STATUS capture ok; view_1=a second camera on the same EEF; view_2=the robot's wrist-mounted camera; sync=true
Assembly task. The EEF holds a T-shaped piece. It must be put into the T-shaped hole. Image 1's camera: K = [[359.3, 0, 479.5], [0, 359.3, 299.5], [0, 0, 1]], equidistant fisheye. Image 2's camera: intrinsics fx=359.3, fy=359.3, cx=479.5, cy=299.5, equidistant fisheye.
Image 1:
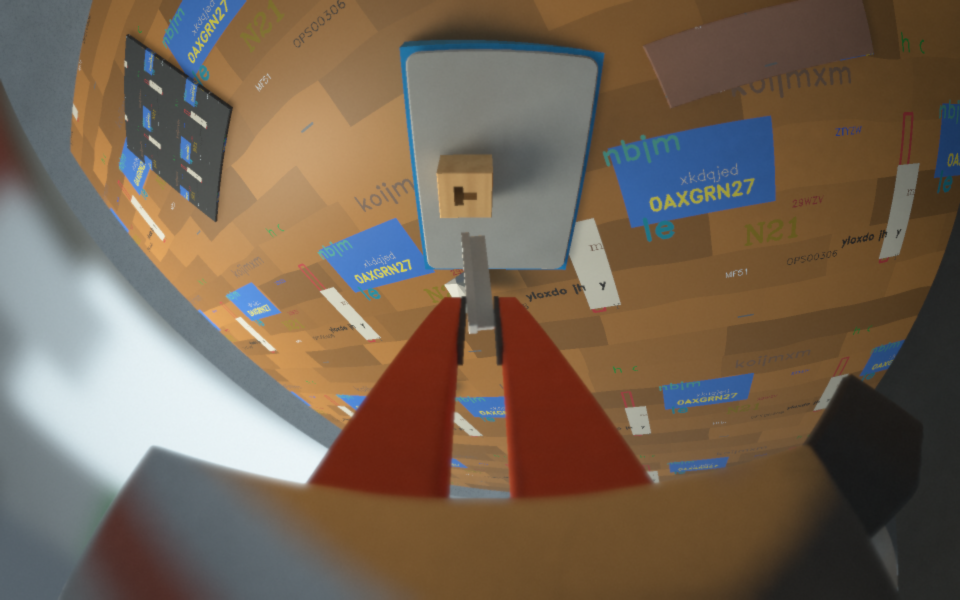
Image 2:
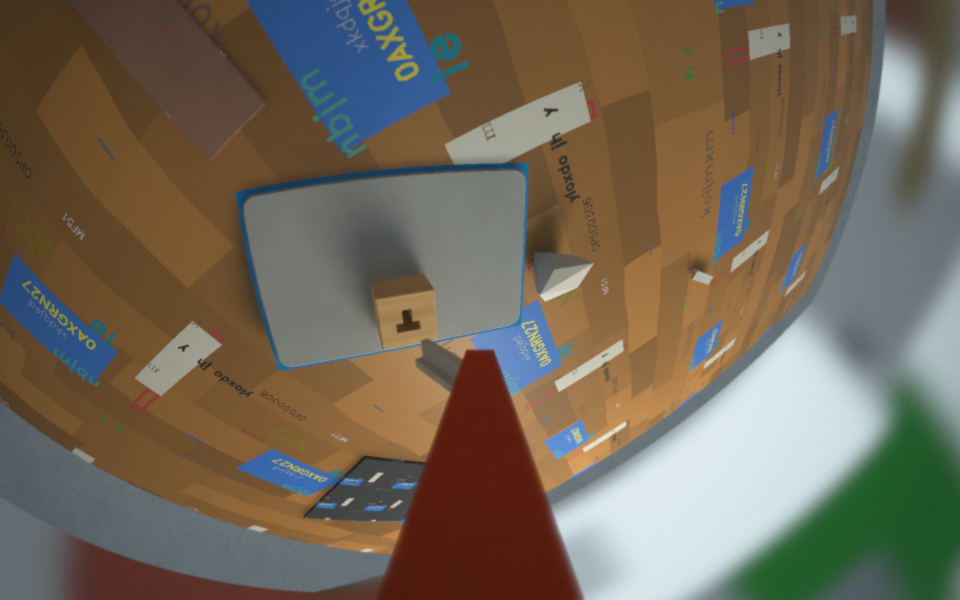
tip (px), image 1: (473, 237)
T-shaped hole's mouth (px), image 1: (465, 196)
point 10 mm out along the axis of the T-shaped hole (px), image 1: (464, 209)
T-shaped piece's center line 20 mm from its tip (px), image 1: (477, 287)
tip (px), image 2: (425, 350)
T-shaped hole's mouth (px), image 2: (407, 320)
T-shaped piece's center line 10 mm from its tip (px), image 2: (443, 362)
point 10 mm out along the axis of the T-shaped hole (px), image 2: (413, 333)
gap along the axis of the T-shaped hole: 28 mm
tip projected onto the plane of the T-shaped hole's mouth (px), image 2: (407, 312)
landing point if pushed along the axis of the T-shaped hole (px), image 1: (474, 196)

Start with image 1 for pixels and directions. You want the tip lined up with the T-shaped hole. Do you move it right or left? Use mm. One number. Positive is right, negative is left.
-4

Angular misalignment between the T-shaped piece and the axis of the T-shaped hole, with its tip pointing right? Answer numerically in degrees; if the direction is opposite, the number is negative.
-6

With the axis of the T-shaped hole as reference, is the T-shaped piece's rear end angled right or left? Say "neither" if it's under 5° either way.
right

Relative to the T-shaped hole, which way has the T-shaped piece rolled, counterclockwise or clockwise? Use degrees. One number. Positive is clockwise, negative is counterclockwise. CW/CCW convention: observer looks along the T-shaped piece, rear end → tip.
0

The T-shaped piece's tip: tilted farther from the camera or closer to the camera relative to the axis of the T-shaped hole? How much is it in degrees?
19° closer
